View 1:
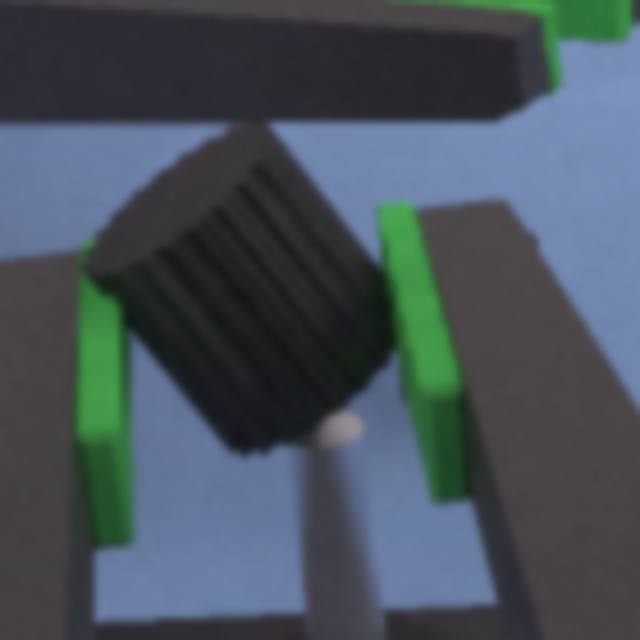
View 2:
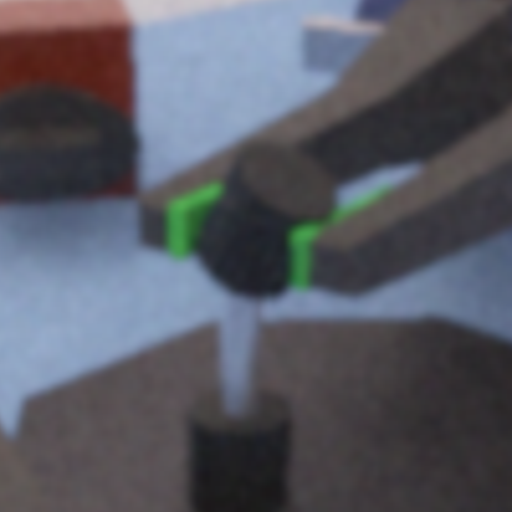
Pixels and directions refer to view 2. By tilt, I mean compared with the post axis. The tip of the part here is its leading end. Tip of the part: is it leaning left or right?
Left.
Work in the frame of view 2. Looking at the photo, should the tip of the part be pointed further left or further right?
It should be pointed further right.
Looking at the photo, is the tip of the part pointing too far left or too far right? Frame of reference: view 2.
It's pointing too far left.
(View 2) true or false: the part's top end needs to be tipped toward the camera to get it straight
false
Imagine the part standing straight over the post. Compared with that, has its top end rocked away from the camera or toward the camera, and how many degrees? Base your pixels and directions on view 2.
Toward the camera, 20 degrees.
